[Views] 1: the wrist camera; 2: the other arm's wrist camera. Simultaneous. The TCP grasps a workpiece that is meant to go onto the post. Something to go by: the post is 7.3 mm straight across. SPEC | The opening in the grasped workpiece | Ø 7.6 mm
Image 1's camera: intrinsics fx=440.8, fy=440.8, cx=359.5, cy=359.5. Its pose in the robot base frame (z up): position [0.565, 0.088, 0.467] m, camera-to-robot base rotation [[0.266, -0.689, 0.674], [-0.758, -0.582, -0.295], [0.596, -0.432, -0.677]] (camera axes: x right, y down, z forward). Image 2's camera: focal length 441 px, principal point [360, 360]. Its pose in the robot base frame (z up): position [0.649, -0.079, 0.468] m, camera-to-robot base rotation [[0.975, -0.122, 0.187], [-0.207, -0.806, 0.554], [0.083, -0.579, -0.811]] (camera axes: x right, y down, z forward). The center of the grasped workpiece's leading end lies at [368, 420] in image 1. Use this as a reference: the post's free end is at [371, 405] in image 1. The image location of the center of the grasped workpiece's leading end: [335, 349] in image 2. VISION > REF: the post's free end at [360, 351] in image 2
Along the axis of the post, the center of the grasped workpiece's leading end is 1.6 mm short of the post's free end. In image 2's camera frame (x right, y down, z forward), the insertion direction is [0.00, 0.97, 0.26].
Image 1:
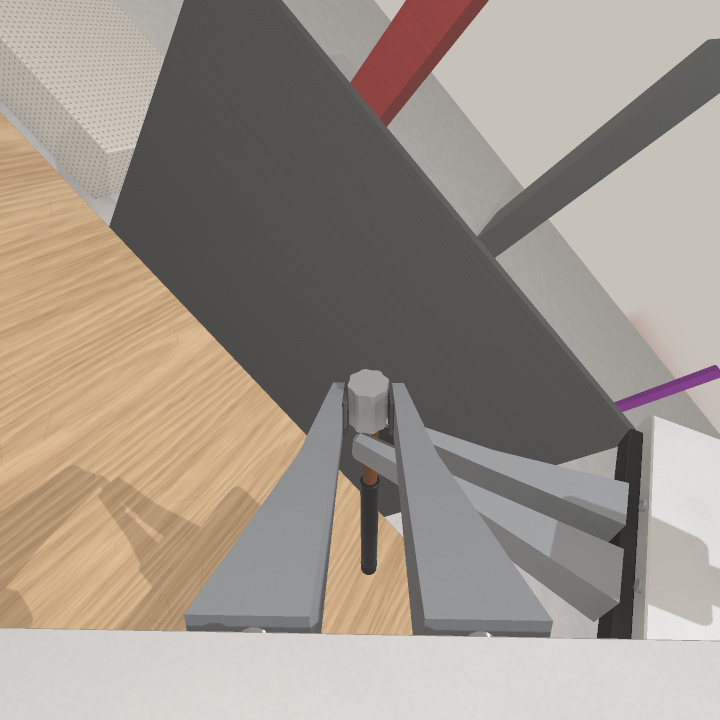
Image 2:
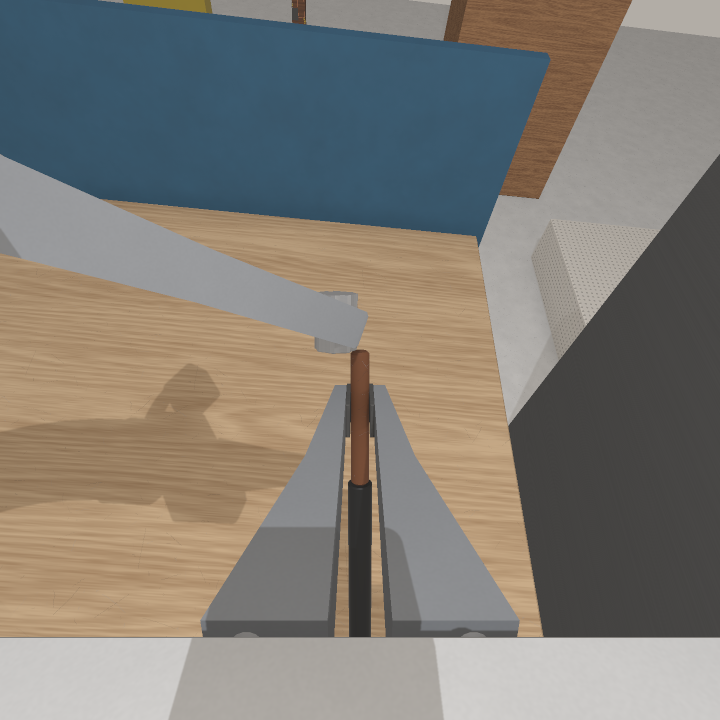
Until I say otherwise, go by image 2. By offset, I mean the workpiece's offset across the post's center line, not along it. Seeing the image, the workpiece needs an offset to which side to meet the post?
The right
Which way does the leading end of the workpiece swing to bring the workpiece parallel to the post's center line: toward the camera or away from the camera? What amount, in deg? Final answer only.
Away, 1 deg
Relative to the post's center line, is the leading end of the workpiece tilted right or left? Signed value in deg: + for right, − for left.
-1
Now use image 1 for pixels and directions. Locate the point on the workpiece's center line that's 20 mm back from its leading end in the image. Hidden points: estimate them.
[368, 384]
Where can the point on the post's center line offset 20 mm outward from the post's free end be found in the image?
[371, 370]
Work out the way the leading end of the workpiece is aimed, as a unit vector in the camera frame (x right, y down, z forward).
[0.01, 0.77, 0.64]
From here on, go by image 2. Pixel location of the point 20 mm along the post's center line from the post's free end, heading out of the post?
[360, 298]
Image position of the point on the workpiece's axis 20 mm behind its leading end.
[336, 295]
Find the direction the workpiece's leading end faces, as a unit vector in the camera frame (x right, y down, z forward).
[-0.02, 0.97, 0.24]
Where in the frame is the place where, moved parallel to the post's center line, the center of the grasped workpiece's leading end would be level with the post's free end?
[335, 353]
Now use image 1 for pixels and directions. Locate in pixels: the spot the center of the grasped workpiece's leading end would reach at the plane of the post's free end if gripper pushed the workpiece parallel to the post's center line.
[368, 422]
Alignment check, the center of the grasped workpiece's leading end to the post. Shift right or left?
Right
